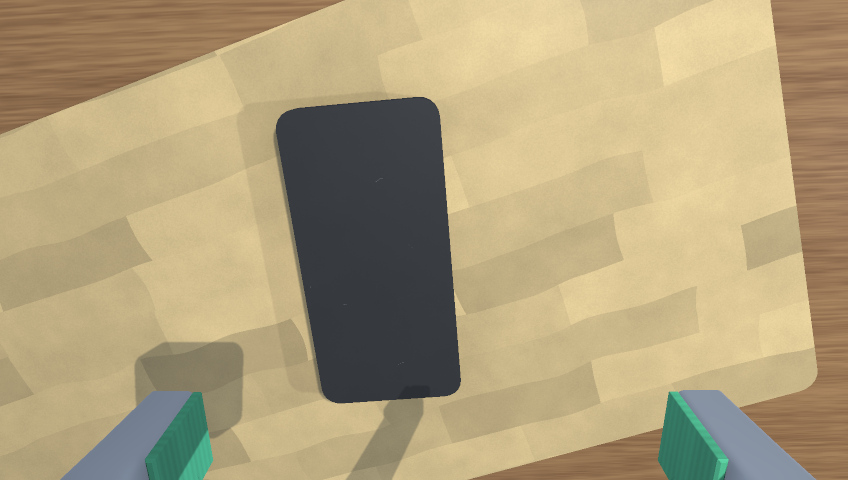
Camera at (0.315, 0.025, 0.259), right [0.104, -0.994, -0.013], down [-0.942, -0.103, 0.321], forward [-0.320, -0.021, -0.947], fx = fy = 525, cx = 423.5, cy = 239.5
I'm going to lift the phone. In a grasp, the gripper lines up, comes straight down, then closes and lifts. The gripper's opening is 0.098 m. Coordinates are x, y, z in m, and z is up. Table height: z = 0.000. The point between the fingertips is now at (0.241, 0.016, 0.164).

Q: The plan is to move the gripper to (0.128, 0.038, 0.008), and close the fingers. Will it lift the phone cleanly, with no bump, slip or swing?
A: No.

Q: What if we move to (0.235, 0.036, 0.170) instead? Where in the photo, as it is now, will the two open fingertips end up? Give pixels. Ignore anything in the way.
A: (102, 458) and (569, 458)

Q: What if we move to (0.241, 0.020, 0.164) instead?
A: (192, 424) and (646, 424)
